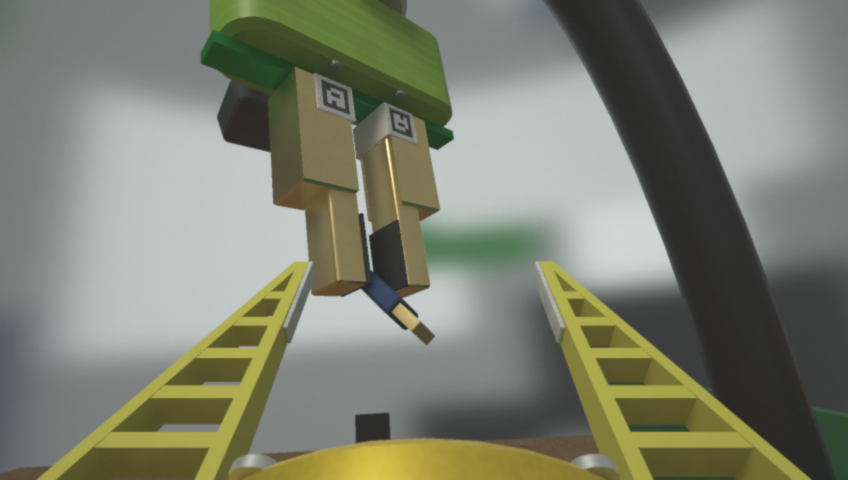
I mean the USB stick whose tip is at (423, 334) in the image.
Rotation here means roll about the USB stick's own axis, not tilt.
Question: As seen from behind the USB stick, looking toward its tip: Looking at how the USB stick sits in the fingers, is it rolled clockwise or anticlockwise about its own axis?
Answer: anticlockwise
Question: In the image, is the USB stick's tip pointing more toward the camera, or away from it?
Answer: toward
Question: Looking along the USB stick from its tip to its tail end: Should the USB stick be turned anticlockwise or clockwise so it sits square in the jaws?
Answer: anticlockwise
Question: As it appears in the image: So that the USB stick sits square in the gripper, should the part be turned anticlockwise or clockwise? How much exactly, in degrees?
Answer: anticlockwise, 31°
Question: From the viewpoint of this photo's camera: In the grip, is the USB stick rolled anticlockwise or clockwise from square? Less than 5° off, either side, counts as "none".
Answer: clockwise
